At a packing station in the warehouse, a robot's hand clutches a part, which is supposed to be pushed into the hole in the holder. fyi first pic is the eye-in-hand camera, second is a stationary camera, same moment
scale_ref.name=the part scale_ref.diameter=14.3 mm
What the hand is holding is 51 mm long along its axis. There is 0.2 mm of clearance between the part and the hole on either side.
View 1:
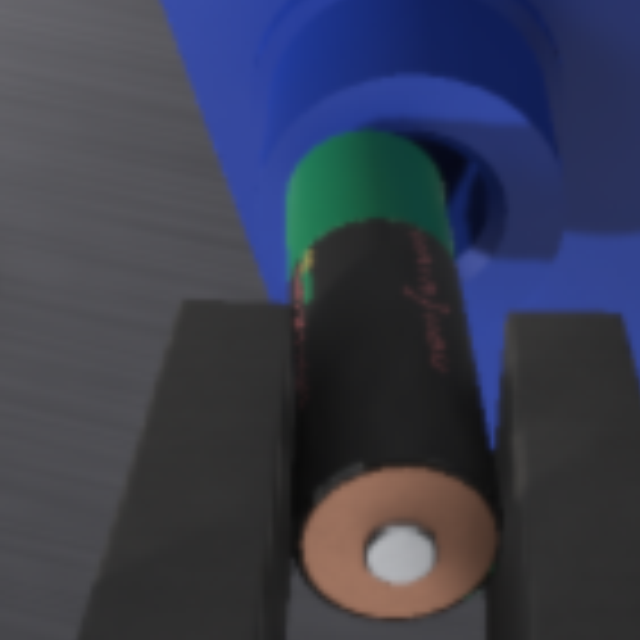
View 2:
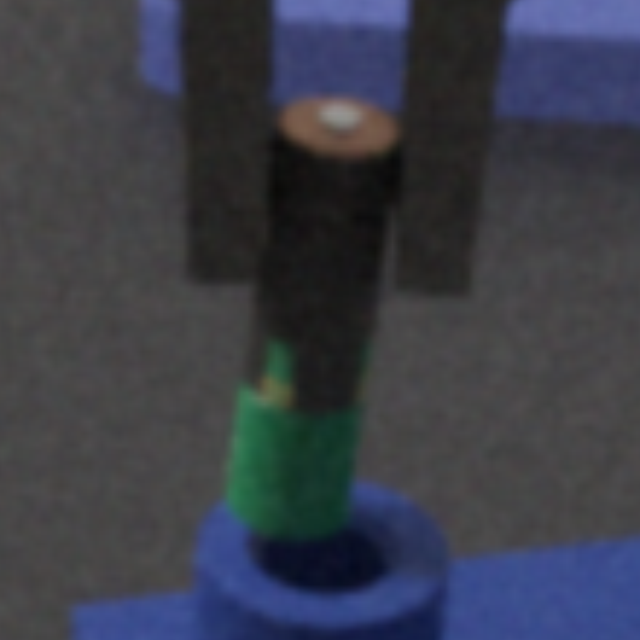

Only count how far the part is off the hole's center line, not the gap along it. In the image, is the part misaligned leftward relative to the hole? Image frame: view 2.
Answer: Yes
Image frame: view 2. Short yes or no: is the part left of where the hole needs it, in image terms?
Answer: Yes
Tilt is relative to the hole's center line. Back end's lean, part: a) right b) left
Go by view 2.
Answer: a
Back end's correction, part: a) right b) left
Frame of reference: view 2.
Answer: b
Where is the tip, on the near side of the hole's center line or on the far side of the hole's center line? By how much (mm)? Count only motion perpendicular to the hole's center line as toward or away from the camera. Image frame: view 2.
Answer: far side, 3.4 mm
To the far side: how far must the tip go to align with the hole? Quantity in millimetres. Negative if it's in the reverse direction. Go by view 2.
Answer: -3.4
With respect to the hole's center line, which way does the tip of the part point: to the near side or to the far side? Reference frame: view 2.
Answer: near side
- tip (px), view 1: [364, 199]
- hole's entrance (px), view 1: [411, 215]
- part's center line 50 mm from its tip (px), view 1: [399, 545]
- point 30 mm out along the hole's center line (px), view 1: [415, 408]
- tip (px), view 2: [287, 507]
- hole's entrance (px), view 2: [323, 549]
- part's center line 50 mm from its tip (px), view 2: [339, 125]
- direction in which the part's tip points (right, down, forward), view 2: [-0.12, 0.86, 0.50]
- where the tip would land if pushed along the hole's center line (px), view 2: [286, 529]
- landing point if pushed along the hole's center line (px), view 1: [365, 182]
